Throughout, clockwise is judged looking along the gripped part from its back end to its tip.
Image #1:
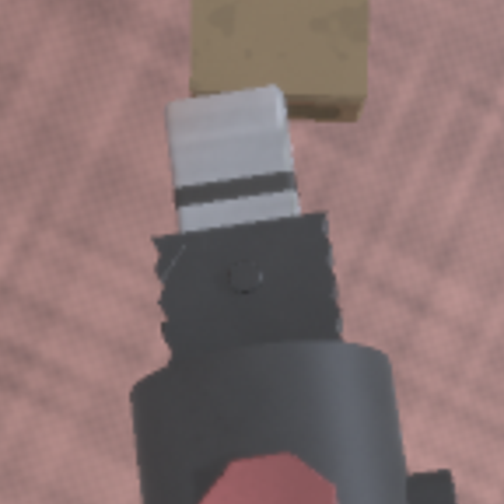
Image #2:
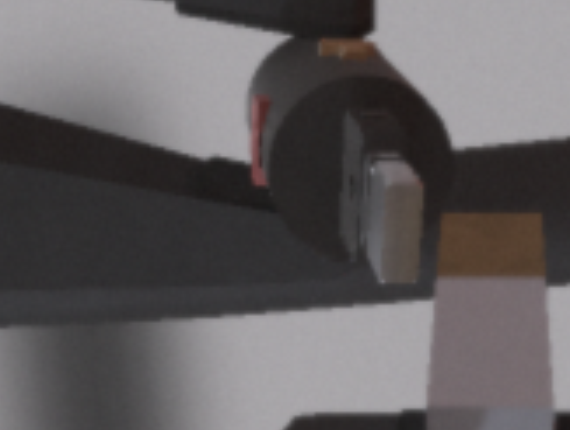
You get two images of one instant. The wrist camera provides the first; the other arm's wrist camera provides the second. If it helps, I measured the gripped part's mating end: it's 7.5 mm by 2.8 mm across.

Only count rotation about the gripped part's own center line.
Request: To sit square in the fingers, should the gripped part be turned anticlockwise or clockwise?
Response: clockwise
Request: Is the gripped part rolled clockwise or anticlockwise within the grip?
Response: anticlockwise
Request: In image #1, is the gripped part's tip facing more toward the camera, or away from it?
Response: away
